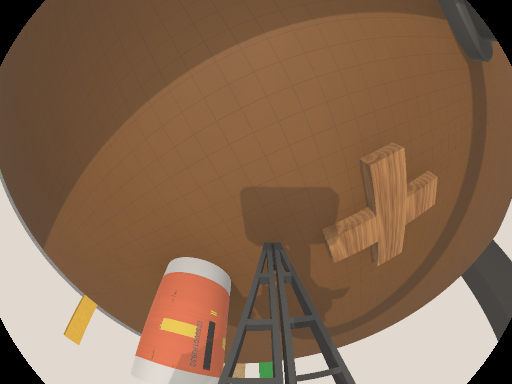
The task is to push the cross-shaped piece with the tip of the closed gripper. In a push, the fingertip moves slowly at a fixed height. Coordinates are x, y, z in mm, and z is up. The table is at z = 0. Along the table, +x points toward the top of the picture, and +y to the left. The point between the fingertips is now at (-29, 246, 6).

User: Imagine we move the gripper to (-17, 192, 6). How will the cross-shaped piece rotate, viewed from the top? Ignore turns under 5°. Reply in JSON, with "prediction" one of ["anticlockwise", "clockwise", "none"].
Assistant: {"prediction": "none"}

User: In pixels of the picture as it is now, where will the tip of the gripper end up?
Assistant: (352, 227)

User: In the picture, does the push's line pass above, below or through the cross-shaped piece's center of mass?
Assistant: Through it

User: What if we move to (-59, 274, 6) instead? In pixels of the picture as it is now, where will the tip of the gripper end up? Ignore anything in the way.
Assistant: (232, 273)
